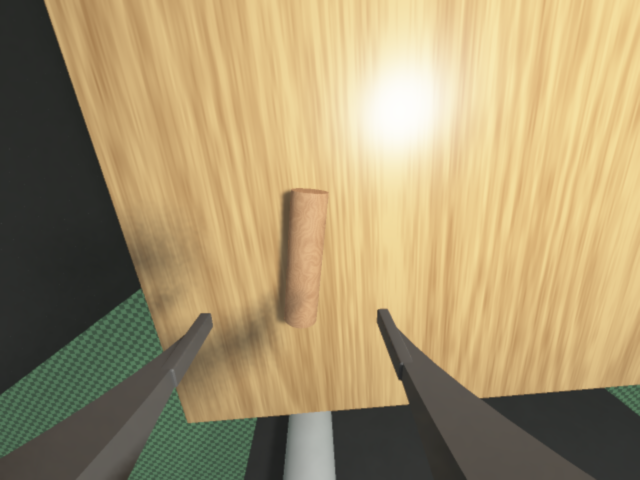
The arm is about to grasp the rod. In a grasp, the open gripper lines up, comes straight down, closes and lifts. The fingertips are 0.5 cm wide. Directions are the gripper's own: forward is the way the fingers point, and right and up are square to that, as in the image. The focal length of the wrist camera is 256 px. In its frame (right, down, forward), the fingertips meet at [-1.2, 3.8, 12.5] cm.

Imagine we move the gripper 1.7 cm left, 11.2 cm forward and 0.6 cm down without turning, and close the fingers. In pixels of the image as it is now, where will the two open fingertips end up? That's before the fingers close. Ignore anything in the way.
[240, 251] and [329, 249]

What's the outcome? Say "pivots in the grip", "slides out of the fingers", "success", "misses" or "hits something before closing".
success

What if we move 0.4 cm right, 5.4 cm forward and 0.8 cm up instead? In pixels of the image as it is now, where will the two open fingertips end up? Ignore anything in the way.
[246, 260] and [364, 258]

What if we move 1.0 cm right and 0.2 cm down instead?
[233, 322] and [396, 318]

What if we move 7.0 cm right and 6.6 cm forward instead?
[341, 262] and [449, 260]

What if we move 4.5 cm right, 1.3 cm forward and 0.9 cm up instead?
[306, 287] and [456, 284]

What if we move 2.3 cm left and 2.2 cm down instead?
[172, 358] and [329, 353]

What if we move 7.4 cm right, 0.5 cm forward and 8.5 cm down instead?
[357, 430] and [486, 426]

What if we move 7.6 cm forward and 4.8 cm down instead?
[255, 314] and [352, 311]
